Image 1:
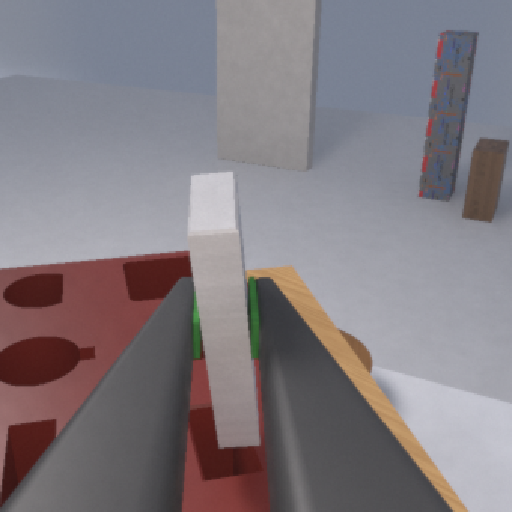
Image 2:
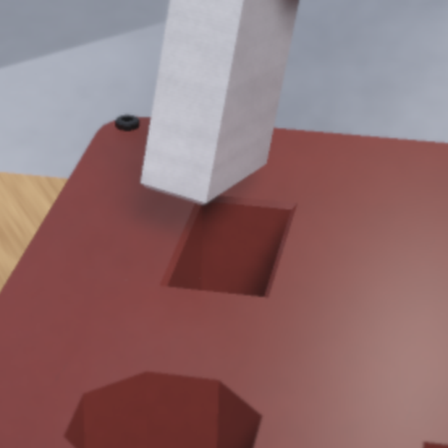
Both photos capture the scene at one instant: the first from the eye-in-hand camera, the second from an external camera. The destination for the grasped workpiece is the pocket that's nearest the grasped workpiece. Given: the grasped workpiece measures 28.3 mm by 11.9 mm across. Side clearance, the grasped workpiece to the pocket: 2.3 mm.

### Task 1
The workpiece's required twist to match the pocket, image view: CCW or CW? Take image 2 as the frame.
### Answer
CCW

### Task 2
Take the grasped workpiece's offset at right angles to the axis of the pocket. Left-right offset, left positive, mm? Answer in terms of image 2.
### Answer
5 mm

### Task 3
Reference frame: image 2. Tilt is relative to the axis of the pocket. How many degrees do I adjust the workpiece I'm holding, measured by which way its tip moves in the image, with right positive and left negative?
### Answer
9°

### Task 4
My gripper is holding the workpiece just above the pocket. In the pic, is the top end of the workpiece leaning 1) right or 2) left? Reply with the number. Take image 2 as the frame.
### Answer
1

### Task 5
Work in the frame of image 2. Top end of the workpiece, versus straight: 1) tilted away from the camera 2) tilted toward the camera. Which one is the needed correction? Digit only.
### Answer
2

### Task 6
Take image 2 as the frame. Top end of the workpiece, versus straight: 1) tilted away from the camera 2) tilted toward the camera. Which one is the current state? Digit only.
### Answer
1

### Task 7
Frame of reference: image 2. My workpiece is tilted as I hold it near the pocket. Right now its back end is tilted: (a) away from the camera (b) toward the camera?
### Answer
a

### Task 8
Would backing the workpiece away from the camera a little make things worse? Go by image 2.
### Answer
Yes

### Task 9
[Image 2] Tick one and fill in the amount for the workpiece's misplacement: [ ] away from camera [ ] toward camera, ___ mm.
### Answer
Away from camera, 3 mm

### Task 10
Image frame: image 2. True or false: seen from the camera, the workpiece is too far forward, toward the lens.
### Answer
False
